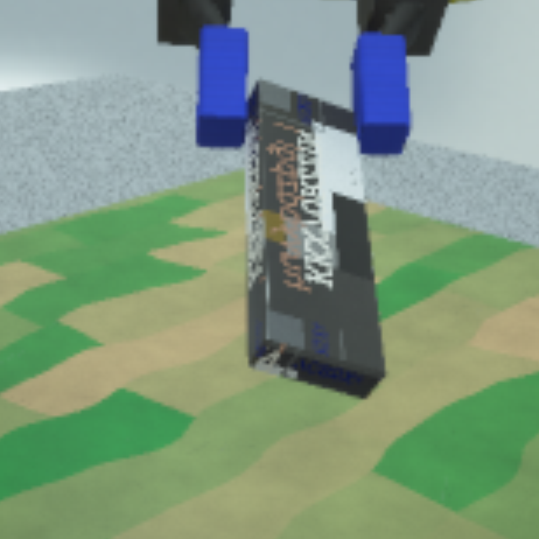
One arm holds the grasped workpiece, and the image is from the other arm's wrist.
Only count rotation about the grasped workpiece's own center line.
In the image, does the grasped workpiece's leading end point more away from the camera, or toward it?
Toward
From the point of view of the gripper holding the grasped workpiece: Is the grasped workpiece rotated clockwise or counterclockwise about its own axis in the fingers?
Counterclockwise
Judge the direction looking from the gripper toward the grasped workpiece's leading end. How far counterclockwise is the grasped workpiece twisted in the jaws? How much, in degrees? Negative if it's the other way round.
18.5
